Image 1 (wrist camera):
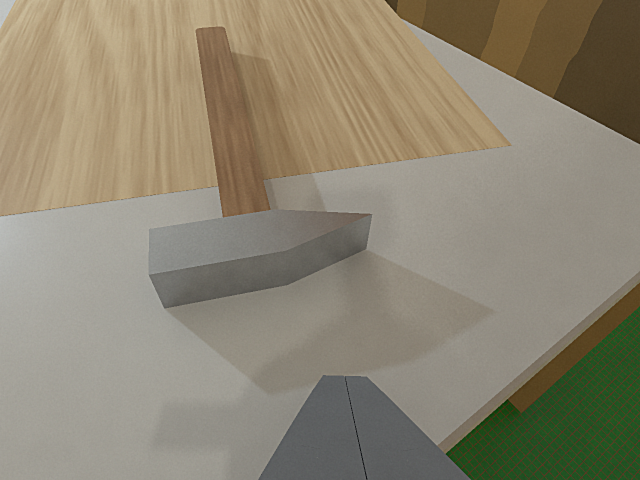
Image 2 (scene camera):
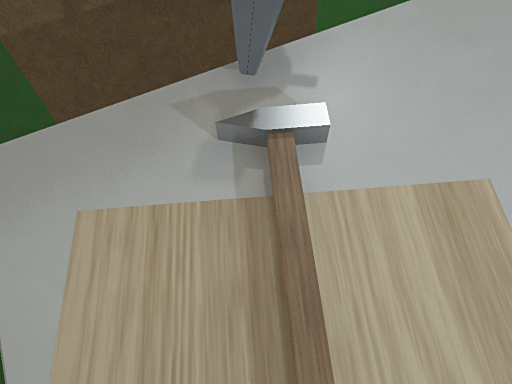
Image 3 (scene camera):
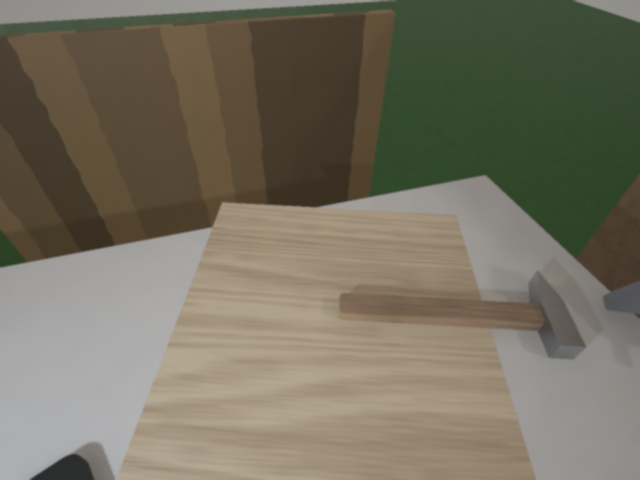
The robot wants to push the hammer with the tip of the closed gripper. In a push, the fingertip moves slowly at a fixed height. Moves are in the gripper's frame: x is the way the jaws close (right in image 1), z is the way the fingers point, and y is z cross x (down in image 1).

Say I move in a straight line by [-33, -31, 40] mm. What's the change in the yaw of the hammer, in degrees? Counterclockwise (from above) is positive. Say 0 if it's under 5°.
0

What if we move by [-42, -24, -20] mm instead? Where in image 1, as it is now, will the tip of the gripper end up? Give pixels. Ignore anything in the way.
[178, 327]
